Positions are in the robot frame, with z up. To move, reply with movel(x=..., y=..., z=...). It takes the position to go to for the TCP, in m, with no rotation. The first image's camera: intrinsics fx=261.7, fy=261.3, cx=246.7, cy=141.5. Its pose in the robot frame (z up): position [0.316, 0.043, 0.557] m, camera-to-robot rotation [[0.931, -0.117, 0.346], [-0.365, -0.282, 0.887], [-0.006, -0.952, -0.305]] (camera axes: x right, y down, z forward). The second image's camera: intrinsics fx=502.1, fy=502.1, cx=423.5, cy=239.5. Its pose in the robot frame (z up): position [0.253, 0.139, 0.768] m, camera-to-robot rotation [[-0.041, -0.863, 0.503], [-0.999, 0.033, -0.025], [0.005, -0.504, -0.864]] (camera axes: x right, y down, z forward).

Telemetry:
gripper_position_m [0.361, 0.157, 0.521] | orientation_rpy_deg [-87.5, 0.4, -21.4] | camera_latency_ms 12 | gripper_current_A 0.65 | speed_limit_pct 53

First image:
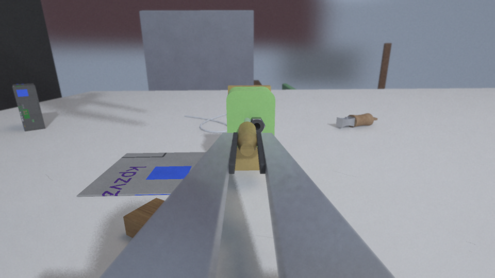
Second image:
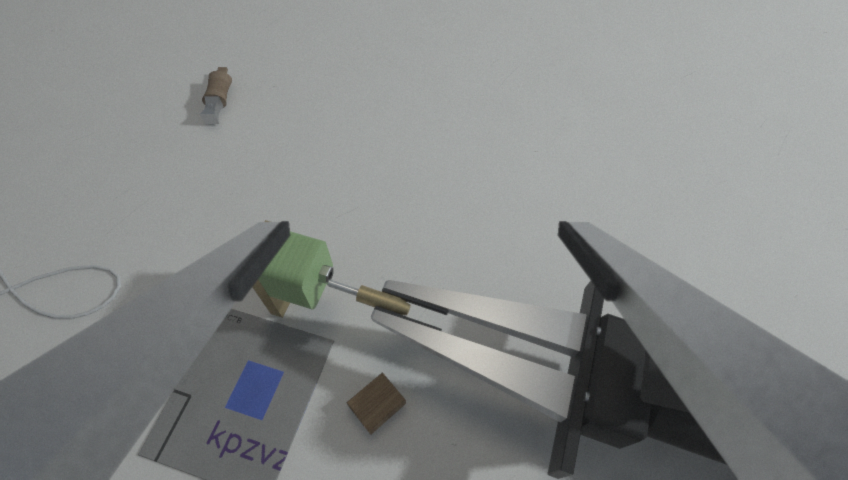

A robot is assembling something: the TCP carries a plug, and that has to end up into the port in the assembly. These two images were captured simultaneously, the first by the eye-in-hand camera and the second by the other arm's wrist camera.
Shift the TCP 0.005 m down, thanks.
movel(x=0.361, y=0.157, z=0.516)
